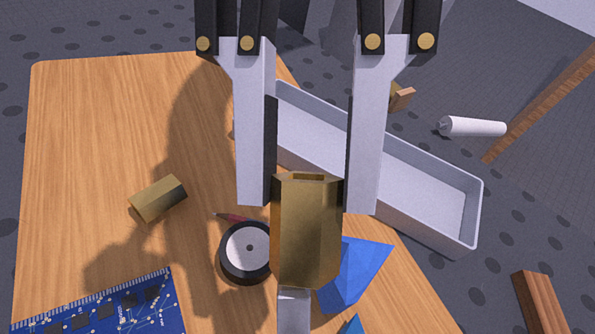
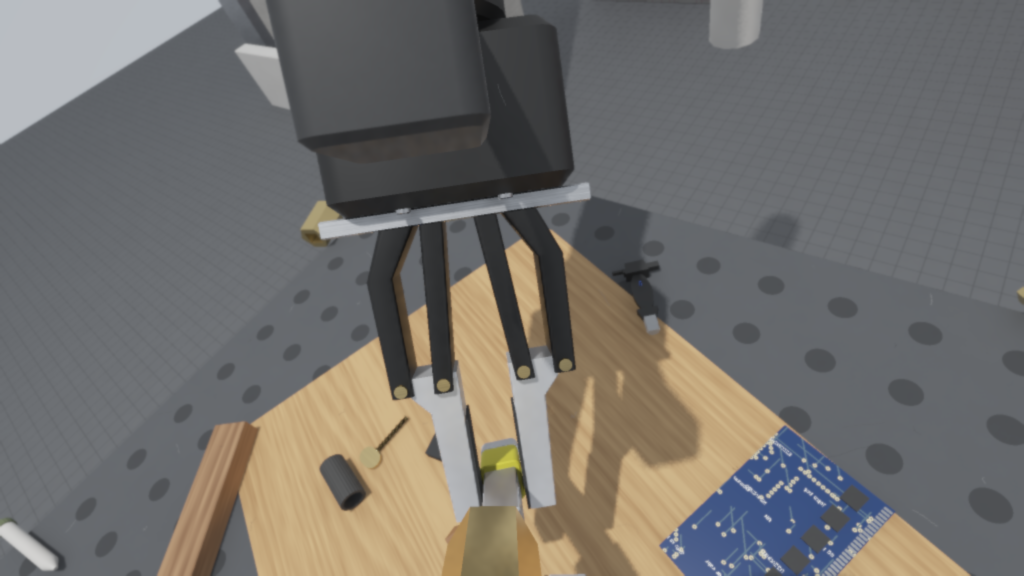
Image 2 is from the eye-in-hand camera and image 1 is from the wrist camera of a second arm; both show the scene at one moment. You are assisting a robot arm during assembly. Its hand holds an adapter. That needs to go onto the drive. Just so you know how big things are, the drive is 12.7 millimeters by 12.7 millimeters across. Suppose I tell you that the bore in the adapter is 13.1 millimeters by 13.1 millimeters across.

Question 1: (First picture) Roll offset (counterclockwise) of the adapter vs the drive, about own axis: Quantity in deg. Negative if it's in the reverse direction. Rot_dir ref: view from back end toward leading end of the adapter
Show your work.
Across its leading end, its midline runs from [270, 267] to [337, 274]
Matched to the drive, that would run from [269, 270] to [336, 271]
So it's rolled about 11° clockwise
Answer: -11

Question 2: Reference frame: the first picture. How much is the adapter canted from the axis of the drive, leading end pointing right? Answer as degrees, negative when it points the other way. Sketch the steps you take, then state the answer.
Leading end at [303, 271]
30 mm back along its center line: [306, 194]
If it were straight, that would be at [304, 195]
The difference has a component of 2.3 px right
At about 2.74 px/mm, that's 2.3 / 2.74 = 0.8 mm
Its back end leans asin(0.8 / 30) = 2° that way, so its leading end points left
Answer: -2

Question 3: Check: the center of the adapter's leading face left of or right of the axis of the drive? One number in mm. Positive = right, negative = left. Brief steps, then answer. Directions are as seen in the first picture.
Leading end at [303, 271], drive at [293, 283]
Gap along the axis ≈ 5.3 mm
Pushed straight on, it lands at [303, 283]
Its miss has a component of 10.0 px right
Scale that way ≈ 2.59 px/mm
Offset = 10.0 / 2.59 = 3.9 mm
Answer: +3.9

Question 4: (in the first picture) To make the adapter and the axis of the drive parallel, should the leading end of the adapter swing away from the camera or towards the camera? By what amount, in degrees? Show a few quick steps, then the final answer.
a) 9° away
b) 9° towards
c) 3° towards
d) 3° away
Leading end at [303, 271]
30 mm back along its center line: [306, 194]
If it were straight, that would be at [304, 195]
The difference has a component of 1.4 px away from the camera
At about 0.8 px/mm, that's 1.4 / 0.8 = 1.7 mm
Its back end leans asin(1.7 / 30) = 3° that way, so its leading end points towards the camera
Answer: d
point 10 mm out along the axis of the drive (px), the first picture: [293, 259]
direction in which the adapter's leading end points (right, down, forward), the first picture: [-0.03, 0.99, 0.14]
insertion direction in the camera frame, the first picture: [-0.01, 0.98, 0.20]
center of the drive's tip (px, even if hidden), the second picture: [504, 533]
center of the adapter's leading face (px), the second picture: [492, 543]
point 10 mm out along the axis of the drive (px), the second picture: [505, 549]
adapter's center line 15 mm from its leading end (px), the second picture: [491, 574]
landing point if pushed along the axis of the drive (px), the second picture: [492, 535]

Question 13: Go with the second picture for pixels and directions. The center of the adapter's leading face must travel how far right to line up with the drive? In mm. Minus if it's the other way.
+3.8
